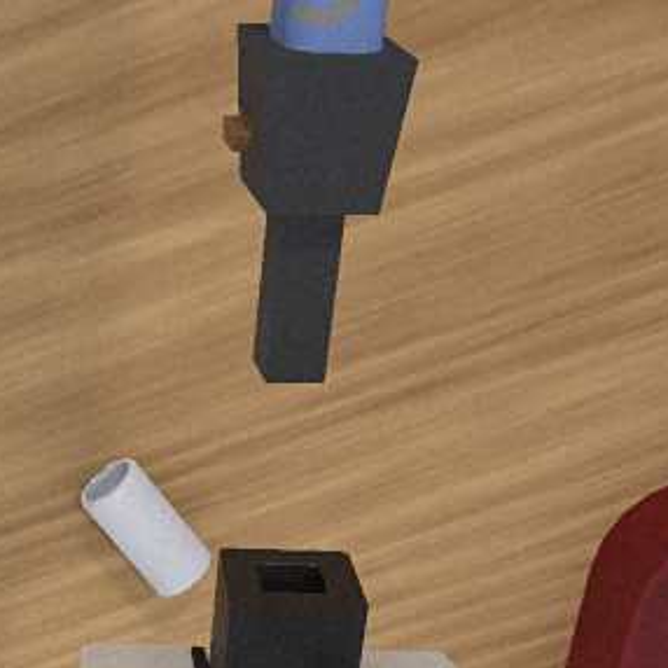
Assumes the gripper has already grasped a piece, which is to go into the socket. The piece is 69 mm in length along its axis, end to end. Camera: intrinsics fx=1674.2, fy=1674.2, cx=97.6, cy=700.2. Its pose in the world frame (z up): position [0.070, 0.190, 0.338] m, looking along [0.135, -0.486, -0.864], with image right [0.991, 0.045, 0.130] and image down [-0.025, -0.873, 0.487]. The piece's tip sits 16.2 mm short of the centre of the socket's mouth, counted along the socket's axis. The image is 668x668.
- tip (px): x=287, y=372
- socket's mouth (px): x=291, y=578
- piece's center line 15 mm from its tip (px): x=311, y=157
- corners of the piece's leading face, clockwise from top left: x=252, y=361, x=310, y=361, x=324, y=383, x=264, y=383
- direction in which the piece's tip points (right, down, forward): [-0.05, 0.85, 0.53]
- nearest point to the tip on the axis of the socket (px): x=315, y=372
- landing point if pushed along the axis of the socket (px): x=266, y=578
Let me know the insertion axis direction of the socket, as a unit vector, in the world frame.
[0.00, -1.00, -0.01]
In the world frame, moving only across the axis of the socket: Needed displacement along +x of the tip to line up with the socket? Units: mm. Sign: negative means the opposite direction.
2
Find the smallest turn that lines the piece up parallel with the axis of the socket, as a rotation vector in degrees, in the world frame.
[-2, 0, 0]
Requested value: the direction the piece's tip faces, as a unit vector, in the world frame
[0.01, -1.00, -0.05]
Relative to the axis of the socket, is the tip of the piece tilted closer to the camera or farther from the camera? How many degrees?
2° farther
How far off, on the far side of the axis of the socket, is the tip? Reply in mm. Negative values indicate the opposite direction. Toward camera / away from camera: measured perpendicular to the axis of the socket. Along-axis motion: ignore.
0
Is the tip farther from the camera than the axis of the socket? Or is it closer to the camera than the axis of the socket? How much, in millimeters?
0 mm
